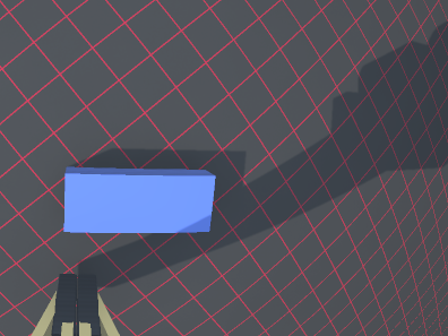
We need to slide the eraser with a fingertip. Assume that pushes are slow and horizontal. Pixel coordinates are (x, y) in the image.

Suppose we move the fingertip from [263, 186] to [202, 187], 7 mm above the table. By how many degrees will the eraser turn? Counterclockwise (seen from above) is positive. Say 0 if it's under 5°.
0
